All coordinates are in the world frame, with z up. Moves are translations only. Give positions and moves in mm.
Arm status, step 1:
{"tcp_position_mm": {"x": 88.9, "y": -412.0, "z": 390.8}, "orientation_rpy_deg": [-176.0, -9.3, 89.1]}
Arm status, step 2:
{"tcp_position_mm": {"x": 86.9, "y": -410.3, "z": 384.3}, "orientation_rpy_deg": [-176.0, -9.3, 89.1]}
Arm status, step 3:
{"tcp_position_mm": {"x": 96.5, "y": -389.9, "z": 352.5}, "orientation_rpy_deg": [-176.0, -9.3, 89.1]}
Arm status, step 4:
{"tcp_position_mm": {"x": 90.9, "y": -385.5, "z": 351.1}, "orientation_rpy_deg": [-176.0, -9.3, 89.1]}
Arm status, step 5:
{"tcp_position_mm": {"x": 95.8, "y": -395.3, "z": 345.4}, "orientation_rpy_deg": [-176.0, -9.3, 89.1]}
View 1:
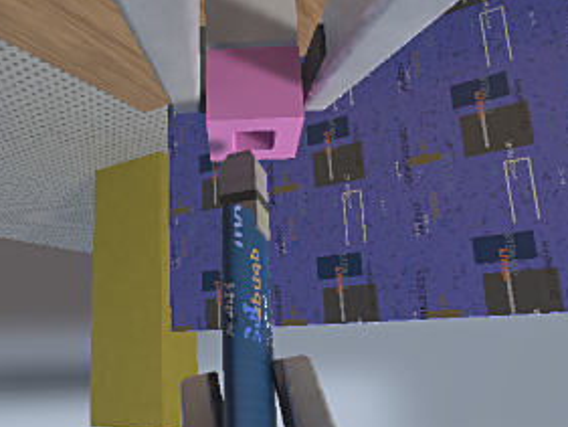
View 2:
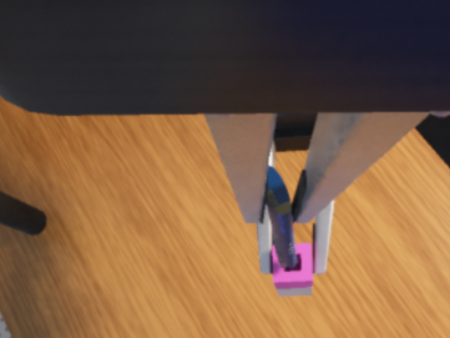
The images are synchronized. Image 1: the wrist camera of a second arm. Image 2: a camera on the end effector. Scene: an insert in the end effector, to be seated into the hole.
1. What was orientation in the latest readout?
[-176.0, -9.3, 89.1]
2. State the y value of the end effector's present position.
-395.3
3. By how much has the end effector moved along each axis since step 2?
{"x": 8.9, "y": 15.0, "z": -38.9}
